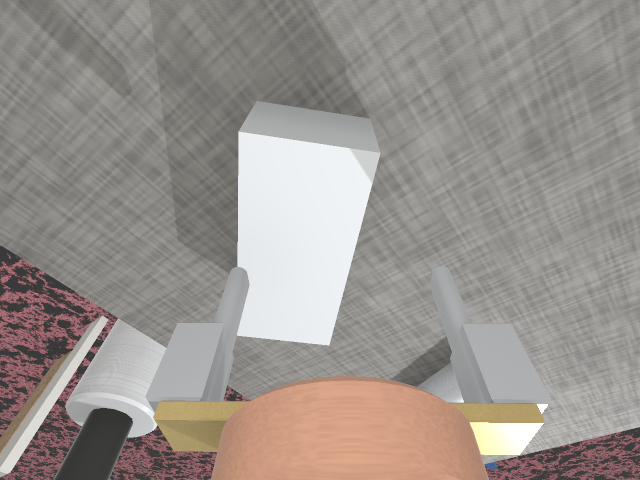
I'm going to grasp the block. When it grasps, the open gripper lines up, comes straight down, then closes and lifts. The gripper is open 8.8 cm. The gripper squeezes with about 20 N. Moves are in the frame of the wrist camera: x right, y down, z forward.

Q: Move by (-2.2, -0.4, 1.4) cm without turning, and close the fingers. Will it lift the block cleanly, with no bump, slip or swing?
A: No

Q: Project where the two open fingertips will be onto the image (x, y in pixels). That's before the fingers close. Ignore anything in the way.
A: (211, 267) and (379, 266)

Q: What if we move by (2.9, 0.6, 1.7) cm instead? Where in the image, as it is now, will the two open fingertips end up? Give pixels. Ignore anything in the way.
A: (309, 284) and (475, 284)

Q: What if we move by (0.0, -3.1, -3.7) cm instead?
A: (228, 206) and (461, 205)

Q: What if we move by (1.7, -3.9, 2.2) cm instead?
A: (287, 202) and (448, 200)

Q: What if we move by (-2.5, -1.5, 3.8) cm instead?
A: (219, 245) and (368, 244)
